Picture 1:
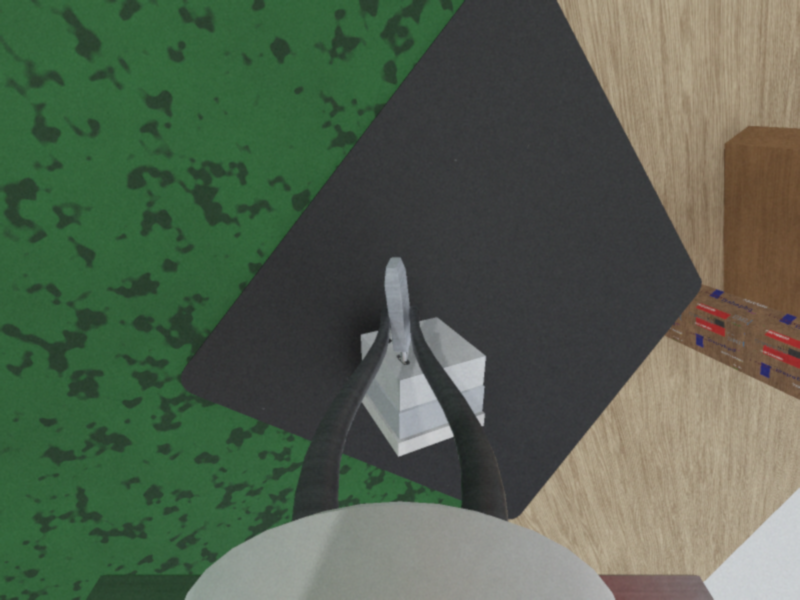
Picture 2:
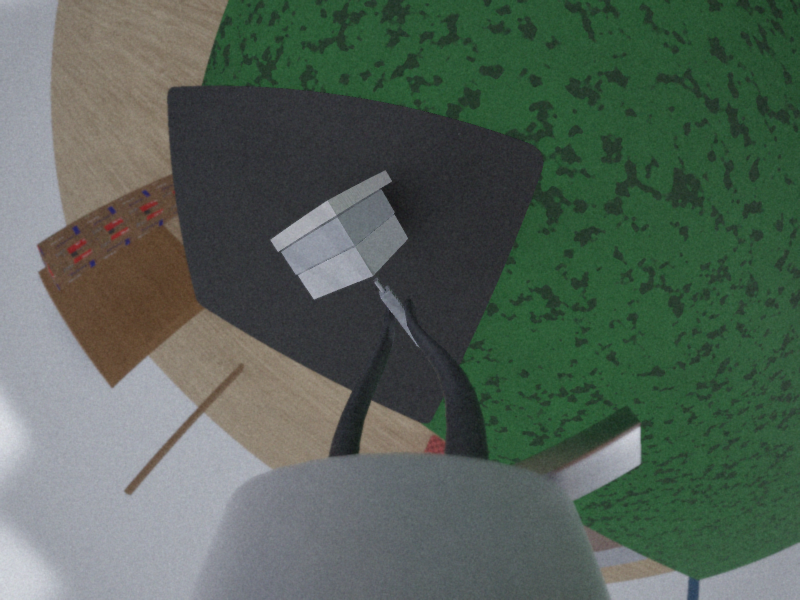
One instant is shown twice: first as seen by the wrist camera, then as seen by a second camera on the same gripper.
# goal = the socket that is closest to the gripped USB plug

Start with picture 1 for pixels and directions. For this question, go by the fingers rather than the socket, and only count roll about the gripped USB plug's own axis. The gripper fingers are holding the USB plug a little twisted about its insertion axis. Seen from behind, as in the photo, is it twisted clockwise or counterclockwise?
Clockwise
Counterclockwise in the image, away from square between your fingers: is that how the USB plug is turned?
No
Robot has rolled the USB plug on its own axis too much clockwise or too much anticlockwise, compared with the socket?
clockwise
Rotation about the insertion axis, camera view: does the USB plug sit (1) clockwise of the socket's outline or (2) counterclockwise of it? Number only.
1
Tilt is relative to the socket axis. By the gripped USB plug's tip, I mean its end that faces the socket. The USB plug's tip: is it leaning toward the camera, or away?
away
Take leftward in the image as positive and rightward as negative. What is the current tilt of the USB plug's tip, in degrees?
-6.3°
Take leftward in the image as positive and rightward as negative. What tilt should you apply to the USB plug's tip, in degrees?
6.3°
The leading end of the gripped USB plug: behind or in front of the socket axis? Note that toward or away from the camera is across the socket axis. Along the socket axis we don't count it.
in front
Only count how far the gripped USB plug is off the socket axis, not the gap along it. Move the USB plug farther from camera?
Yes
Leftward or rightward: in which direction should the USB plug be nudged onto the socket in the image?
Leftward
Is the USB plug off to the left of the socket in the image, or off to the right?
It's off to the right.
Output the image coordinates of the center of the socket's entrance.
(403, 359)
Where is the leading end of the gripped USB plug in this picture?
(405, 356)
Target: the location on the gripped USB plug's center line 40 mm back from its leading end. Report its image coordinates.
(394, 273)
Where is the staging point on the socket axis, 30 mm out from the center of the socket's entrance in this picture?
(403, 299)
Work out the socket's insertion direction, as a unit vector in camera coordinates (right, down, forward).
[0.00, 0.91, 0.42]
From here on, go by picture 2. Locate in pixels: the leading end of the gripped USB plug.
(375, 279)
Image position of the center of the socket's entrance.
(372, 267)
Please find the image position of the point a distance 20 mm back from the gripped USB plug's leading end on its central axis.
(399, 310)
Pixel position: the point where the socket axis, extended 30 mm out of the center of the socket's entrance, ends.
(401, 315)
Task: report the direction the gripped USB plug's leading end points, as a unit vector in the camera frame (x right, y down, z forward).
[-0.58, -0.78, -0.25]
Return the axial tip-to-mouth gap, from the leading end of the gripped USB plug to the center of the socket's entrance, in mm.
4.9 mm
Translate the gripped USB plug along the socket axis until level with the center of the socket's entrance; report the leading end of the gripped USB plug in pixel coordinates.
(370, 271)
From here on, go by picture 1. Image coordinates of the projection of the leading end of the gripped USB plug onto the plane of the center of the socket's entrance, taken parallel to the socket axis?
(405, 365)
